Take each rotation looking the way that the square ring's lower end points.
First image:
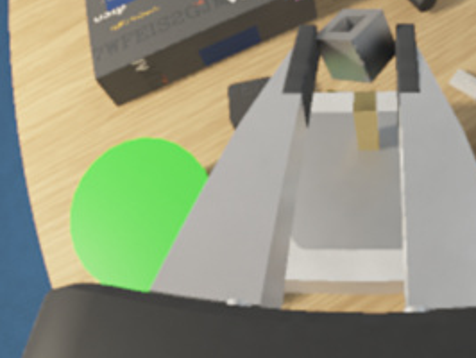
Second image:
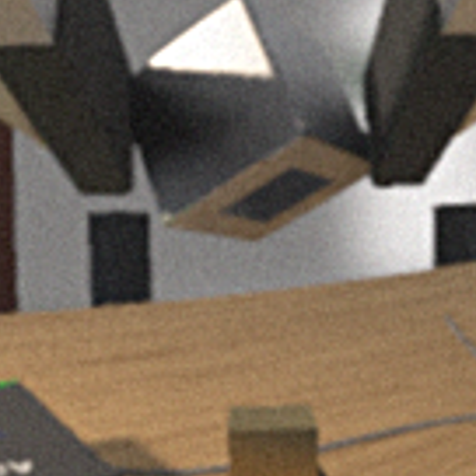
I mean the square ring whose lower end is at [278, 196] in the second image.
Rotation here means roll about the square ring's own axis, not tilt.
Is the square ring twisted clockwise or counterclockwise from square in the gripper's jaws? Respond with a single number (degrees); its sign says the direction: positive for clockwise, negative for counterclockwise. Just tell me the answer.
34

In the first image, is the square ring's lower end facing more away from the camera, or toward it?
away

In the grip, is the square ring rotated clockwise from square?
yes
